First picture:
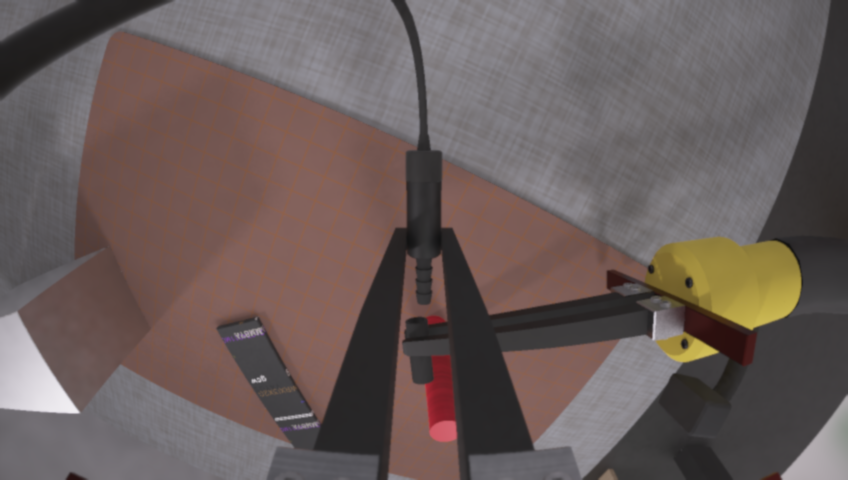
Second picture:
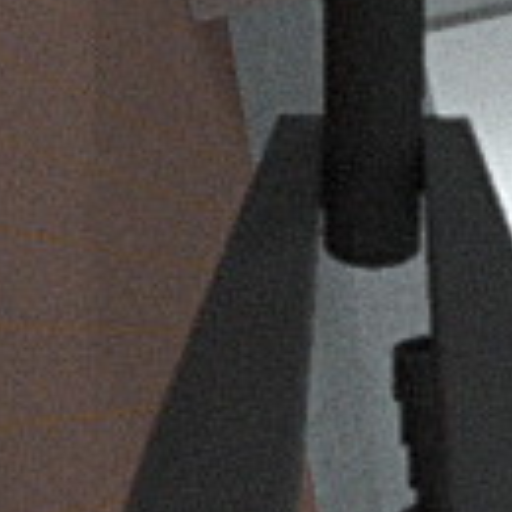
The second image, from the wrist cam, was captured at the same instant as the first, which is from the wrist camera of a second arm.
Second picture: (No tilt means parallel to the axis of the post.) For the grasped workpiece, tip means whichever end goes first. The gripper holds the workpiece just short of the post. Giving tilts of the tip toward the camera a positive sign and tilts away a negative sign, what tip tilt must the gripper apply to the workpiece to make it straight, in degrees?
+7°
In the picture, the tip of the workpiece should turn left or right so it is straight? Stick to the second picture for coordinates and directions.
right
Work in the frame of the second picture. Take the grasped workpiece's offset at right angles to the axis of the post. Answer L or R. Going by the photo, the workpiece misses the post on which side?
L
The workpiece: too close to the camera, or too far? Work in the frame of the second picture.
Too far
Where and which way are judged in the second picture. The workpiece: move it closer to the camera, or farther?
Closer
